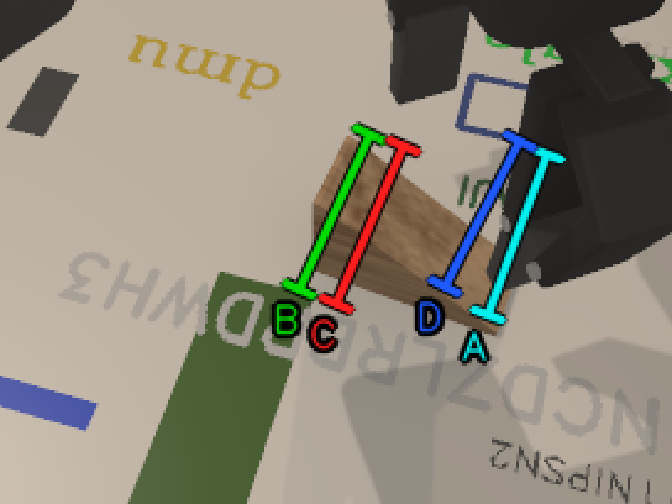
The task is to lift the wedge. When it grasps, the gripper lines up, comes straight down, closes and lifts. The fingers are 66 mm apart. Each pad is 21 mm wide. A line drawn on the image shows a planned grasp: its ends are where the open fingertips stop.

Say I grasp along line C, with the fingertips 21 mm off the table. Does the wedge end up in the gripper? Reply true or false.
true
